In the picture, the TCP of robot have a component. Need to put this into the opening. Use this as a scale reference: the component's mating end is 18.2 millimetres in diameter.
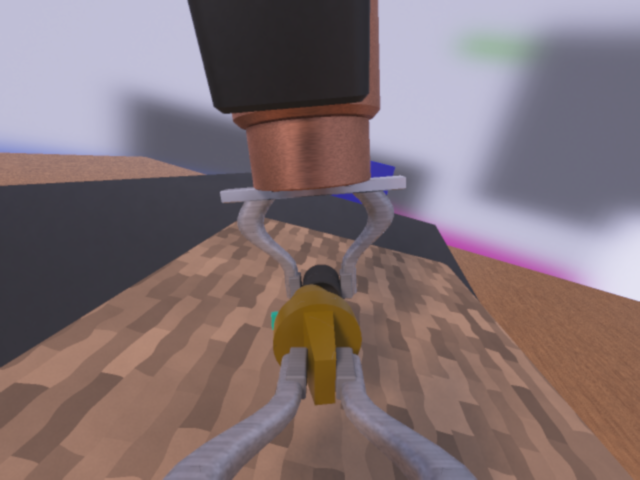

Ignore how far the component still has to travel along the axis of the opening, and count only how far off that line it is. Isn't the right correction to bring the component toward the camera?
No
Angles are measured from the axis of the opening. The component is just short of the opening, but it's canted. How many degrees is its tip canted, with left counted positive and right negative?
+7°
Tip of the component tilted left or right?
Left
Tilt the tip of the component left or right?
Right
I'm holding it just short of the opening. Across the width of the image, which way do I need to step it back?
To the right.
